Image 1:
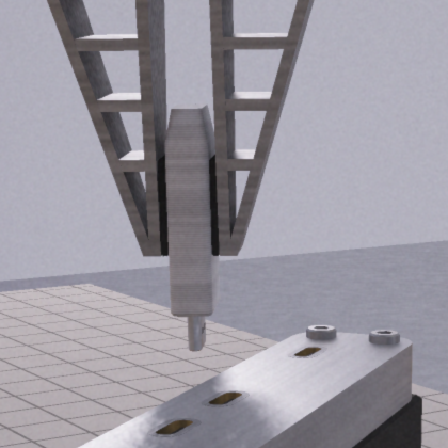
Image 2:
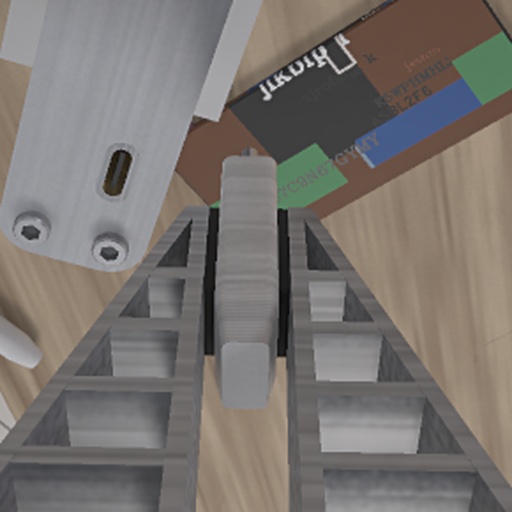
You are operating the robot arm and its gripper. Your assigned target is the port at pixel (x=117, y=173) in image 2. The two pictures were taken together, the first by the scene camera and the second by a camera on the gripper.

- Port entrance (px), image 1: (307, 352)
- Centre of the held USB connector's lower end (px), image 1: (197, 346)
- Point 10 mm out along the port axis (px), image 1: (308, 297)
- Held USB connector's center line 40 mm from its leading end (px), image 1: (190, 124)
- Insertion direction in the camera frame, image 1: [-0.01, 0.98, 0.18]
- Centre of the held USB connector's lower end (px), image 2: (249, 170)
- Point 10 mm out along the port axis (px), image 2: (108, 213)
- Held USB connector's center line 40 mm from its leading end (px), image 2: (245, 357)
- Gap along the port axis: 1.3 mm
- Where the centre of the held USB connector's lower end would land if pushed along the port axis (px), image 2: (249, 165)
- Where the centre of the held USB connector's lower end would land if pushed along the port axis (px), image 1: (197, 352)
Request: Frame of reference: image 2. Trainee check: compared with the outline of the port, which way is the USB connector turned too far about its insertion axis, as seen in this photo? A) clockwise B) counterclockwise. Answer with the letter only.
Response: B
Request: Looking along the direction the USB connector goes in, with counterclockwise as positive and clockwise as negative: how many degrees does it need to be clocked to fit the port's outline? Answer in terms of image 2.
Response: -17°
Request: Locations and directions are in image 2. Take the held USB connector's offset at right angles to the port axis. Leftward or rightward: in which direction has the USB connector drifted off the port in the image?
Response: Rightward
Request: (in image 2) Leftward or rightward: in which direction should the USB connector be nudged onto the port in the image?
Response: Leftward
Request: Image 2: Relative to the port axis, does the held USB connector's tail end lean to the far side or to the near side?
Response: Near side
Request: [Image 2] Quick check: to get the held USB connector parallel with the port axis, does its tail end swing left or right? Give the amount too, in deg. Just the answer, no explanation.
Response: Left, 1 deg
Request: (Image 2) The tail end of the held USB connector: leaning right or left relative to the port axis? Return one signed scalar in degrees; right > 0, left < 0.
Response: +1
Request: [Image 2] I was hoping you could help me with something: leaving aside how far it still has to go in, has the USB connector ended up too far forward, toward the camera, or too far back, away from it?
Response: forward
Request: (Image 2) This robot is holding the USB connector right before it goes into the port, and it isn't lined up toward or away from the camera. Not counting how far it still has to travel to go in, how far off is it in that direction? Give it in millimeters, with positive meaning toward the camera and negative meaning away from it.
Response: +4.8 mm
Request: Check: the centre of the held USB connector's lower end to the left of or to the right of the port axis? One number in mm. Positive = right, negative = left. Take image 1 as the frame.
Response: -20.0
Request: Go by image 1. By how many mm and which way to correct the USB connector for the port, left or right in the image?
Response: 20.0 mm right
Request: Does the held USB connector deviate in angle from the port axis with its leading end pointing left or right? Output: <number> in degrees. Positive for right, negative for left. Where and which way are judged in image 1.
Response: +1
